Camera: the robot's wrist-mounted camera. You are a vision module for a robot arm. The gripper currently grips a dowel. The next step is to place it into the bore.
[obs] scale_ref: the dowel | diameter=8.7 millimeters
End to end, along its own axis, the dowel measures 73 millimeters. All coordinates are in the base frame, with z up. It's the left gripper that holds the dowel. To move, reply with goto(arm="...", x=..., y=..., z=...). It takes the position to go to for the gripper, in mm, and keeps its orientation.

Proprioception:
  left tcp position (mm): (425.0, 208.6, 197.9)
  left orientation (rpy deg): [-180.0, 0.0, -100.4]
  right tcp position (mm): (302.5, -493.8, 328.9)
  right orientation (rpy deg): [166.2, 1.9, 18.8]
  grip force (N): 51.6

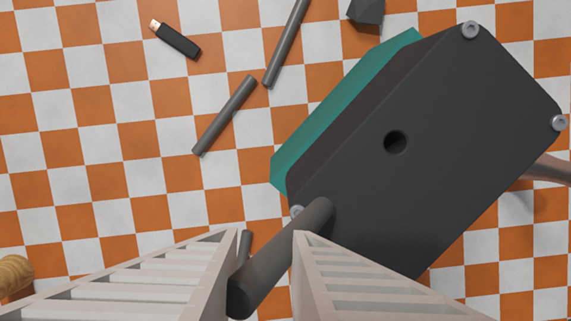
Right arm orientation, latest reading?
[166.2, 1.9, 18.8]

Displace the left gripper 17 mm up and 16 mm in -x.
goto(arm="left", x=409.0, y=208.6, z=214.9)
